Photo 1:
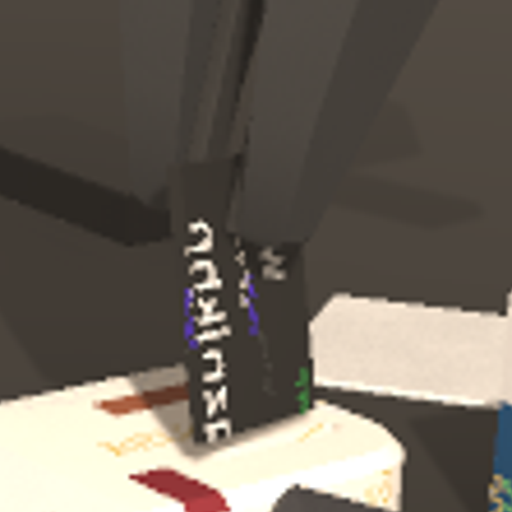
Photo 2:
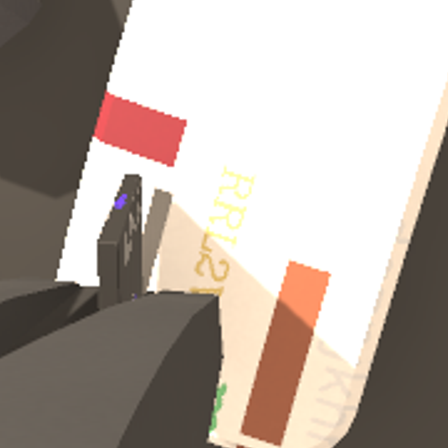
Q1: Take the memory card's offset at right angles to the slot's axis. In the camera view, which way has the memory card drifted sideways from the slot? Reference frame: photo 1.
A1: To the left
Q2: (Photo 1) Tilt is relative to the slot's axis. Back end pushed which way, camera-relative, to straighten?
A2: Toward the camera.
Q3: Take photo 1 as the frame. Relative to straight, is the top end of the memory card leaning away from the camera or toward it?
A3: It leans 10.7 degrees away from the camera.
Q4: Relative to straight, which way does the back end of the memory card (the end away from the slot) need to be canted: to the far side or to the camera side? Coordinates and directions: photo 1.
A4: Camera side
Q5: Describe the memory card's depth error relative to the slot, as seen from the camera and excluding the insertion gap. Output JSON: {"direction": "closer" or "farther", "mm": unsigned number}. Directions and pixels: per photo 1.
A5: {"direction": "closer", "mm": 2}
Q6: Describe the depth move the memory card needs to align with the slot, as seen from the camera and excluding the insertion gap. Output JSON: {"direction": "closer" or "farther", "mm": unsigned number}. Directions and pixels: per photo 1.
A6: {"direction": "farther", "mm": 2}
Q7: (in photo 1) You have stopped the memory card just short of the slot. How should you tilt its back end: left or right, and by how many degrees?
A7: Right, 8.5°
